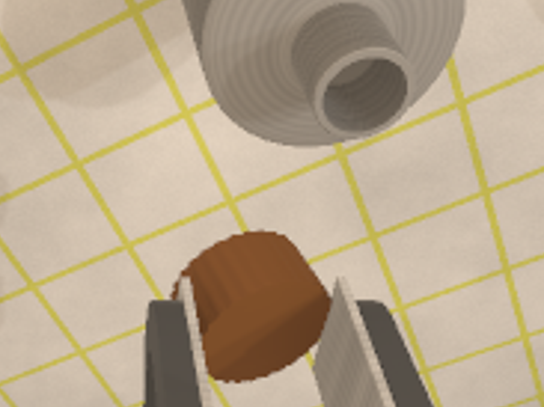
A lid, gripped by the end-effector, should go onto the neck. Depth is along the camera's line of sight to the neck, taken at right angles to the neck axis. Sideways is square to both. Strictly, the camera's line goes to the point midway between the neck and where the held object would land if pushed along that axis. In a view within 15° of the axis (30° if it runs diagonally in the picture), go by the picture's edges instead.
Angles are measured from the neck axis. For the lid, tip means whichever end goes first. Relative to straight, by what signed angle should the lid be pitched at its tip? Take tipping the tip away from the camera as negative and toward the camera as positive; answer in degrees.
-11°

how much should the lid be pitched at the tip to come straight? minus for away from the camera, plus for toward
-11°

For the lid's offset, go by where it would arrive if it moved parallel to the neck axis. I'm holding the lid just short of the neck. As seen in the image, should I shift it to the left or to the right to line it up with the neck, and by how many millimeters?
To the right, 28 mm

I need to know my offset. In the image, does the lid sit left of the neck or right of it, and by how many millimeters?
Left of it, 28 mm

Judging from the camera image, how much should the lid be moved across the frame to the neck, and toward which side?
28 mm toward the right

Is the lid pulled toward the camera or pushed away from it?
pushed

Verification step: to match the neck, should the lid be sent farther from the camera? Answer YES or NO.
NO

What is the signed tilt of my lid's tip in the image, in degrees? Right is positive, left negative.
-12°

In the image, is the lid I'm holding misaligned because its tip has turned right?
No

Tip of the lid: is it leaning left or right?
Left.
